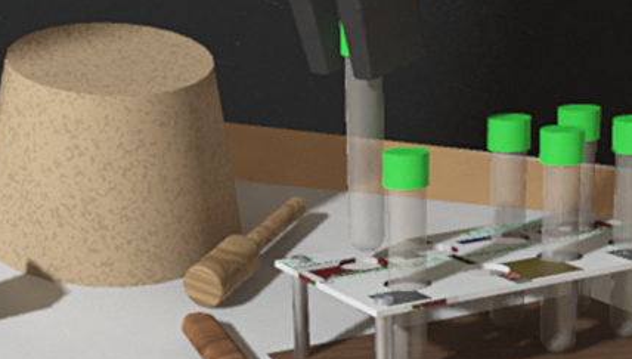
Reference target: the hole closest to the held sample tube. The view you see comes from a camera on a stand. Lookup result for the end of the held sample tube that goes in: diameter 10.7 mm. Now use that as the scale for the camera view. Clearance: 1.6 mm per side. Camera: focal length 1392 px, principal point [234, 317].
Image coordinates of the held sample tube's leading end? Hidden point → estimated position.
[367, 251]
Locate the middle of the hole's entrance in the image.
[361, 263]
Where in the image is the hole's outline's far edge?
[361, 257]
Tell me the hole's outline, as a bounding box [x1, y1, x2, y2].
[338, 257, 384, 269]
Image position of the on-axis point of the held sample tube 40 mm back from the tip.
[364, 118]
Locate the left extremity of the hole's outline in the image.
[338, 263]
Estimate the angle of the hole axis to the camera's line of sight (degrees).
75 degrees
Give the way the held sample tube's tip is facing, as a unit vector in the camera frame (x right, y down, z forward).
[0.05, 0.95, 0.30]
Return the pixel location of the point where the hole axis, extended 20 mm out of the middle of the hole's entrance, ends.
[359, 198]
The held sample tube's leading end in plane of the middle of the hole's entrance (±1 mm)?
No
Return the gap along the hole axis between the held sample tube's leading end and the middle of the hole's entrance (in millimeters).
3.4 mm
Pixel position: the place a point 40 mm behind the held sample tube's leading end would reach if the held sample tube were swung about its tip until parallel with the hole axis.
[364, 118]
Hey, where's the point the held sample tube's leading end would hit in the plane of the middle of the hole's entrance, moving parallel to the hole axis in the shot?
[367, 262]
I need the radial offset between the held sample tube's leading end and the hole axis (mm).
2.3 mm
